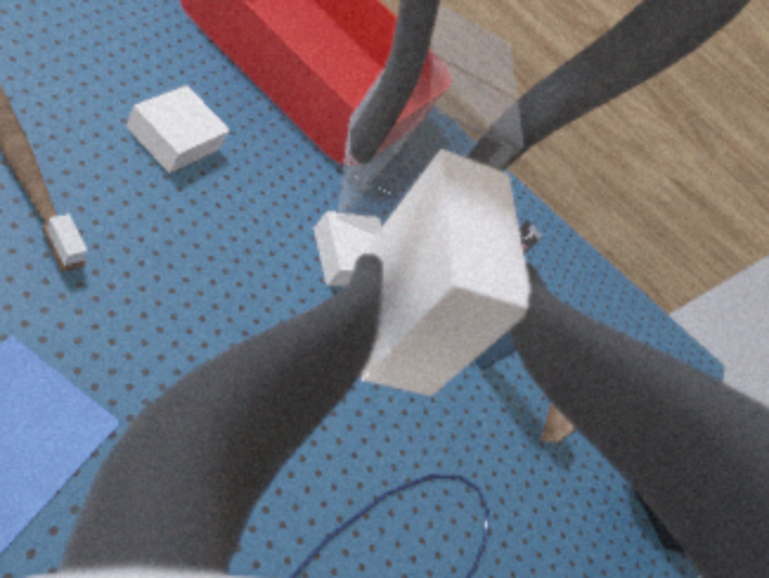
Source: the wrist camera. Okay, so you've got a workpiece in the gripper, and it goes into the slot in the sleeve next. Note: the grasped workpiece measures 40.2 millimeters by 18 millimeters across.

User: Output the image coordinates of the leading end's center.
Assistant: [431, 215]
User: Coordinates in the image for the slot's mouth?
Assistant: [424, 185]
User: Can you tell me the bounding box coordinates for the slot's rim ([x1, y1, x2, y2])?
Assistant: [352, 115, 504, 243]
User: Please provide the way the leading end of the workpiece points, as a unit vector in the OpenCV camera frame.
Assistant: [0.00, -0.76, 0.65]
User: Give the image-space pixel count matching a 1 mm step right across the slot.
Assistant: 3.7
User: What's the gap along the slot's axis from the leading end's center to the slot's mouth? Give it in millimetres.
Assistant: 17.6 mm
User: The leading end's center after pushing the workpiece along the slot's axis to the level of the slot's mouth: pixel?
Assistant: [431, 167]
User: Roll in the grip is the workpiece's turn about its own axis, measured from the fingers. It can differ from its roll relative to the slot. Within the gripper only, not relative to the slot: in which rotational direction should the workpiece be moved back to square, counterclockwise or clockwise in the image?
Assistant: Counterclockwise
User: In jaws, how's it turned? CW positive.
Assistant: +25°
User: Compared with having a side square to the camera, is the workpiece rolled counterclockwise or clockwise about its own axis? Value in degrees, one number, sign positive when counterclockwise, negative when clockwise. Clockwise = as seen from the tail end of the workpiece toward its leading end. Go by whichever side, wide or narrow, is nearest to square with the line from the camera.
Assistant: -32
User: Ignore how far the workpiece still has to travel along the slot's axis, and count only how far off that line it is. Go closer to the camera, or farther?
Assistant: Farther.
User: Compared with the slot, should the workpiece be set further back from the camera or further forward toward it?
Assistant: Further back
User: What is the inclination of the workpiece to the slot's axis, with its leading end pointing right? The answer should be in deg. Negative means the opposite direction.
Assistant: -3
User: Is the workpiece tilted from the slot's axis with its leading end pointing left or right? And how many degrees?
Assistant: left, 3°
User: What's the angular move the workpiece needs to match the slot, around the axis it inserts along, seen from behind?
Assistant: 3 degrees clockwise
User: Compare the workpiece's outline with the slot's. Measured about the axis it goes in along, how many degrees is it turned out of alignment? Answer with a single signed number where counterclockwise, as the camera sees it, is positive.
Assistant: +3 degrees
